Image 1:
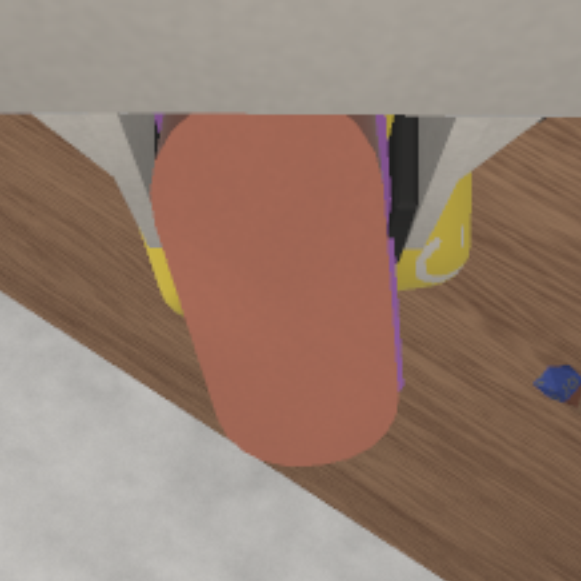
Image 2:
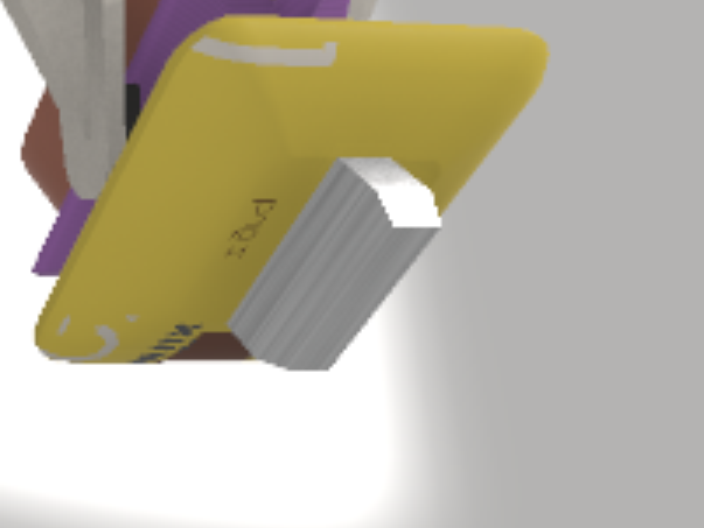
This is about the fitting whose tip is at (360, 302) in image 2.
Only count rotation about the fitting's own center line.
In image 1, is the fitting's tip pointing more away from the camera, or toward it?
away
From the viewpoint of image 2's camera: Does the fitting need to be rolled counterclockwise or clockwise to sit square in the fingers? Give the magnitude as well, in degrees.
counterclockwise, 10 deg
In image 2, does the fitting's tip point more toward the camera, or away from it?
toward
